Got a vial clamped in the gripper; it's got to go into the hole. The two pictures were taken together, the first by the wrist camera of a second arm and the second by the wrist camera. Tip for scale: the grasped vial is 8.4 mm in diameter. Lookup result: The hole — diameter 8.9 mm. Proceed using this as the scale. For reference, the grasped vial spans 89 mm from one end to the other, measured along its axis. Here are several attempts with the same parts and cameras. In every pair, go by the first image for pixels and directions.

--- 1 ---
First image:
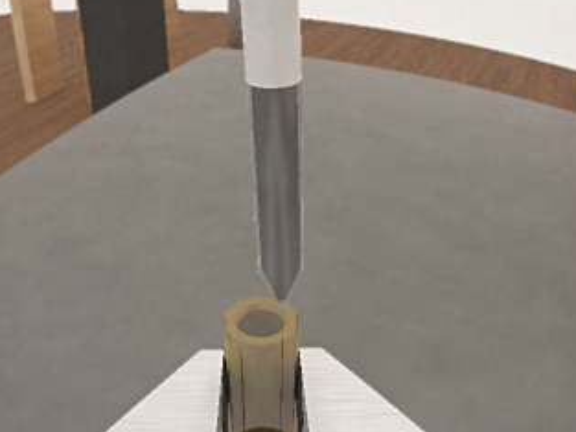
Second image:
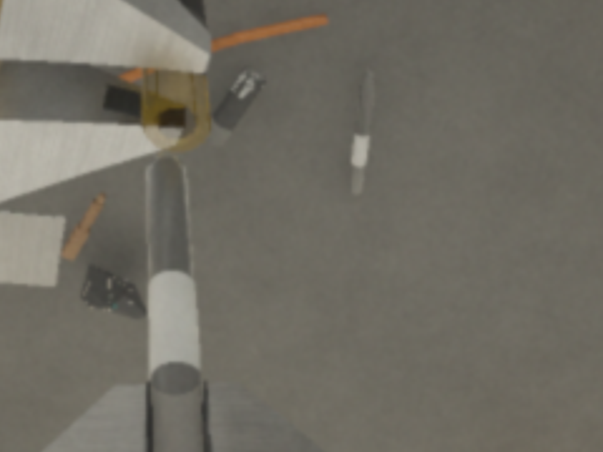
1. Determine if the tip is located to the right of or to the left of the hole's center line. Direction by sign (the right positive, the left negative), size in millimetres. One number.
4.0
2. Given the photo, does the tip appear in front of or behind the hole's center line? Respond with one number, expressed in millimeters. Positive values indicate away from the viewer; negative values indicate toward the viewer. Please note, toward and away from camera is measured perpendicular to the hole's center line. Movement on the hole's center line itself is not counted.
-1.5
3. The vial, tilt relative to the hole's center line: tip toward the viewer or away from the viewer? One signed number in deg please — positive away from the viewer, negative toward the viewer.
0
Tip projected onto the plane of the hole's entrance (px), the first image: [281, 324]

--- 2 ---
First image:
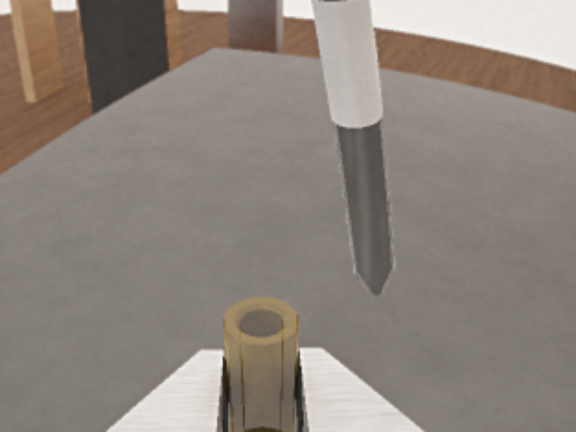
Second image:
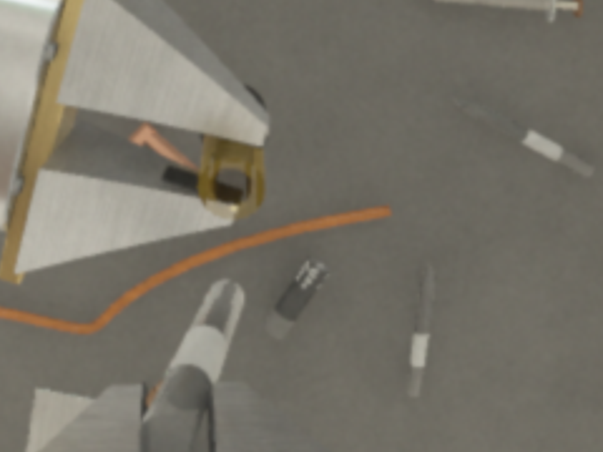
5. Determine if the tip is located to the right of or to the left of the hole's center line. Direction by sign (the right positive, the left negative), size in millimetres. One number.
23.1
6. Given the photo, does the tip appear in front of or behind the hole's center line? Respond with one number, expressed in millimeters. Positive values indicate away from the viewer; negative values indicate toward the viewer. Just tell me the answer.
10.4
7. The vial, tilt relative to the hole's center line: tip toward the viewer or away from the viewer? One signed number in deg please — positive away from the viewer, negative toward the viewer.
10
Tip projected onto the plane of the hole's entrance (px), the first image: [376, 296]

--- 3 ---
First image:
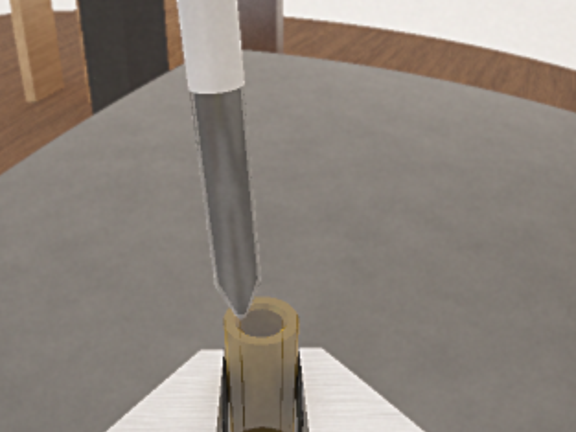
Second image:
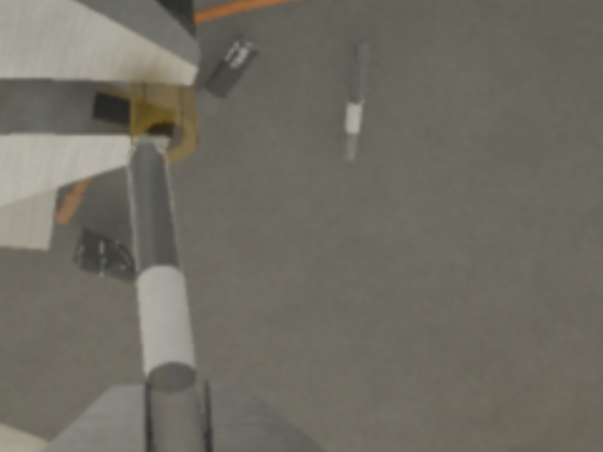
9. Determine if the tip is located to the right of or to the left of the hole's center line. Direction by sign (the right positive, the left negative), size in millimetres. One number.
-3.8
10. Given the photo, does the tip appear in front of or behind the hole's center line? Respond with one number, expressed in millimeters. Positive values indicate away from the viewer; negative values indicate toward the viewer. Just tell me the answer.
-5.6
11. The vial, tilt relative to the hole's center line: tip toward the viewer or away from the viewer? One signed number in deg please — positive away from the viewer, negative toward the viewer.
-3
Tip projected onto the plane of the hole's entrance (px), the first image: [242, 338]

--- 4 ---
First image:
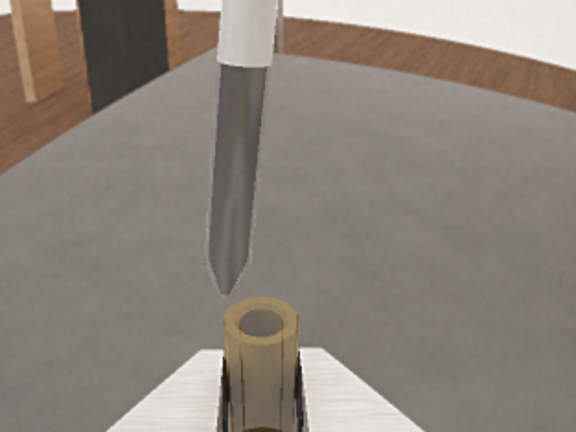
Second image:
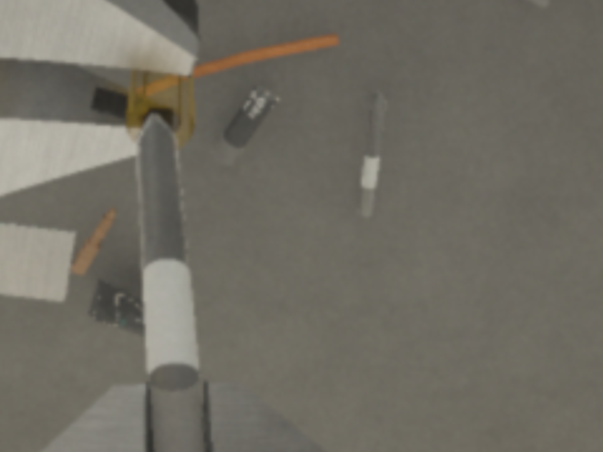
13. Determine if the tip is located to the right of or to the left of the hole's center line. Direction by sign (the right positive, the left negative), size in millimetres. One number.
-6.8
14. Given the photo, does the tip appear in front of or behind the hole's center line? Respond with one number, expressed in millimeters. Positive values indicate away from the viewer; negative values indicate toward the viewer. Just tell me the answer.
-2.8
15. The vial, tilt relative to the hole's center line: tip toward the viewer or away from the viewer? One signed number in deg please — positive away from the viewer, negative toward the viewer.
-6
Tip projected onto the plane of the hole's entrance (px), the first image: [227, 329]

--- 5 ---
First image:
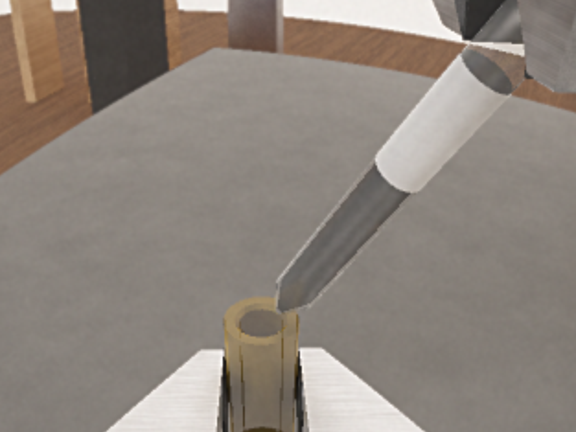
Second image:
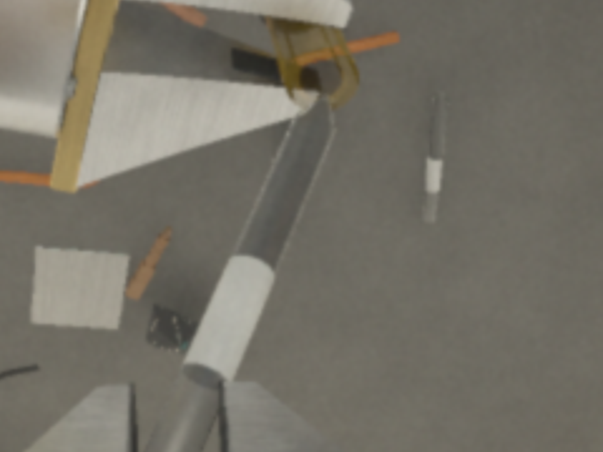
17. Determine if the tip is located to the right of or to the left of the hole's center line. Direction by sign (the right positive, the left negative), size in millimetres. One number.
3.7
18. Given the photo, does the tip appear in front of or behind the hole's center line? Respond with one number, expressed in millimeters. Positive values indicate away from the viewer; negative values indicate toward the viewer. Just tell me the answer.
1.9
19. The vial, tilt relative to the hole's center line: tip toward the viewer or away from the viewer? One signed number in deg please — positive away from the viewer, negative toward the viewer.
19
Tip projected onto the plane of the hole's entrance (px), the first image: [279, 313]

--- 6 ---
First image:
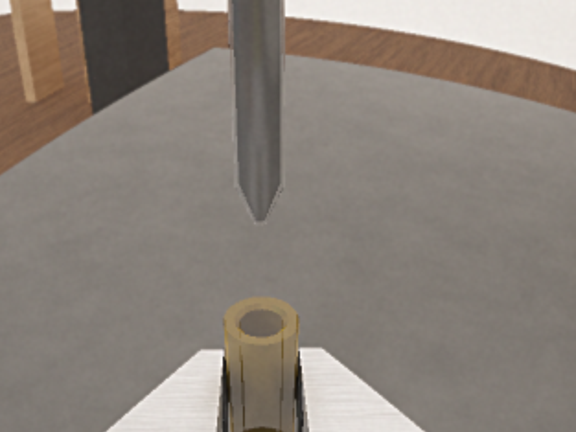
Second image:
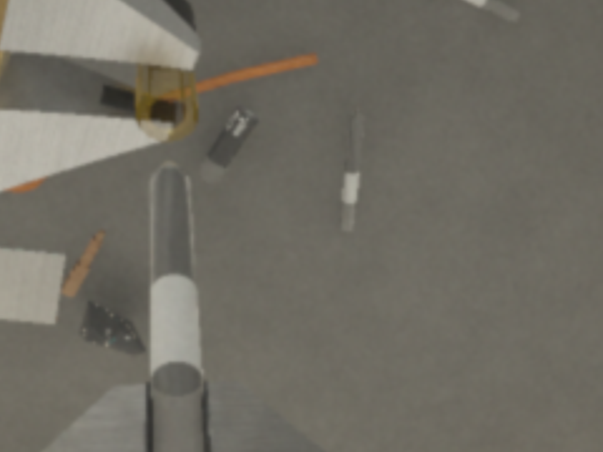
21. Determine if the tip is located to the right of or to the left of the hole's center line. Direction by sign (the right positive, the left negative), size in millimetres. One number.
0.0
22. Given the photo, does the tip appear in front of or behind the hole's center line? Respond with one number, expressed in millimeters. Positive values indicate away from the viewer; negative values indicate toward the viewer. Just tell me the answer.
0.0
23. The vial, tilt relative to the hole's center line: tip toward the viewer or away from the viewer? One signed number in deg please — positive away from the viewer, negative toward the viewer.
0
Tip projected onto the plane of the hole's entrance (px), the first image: [261, 319]
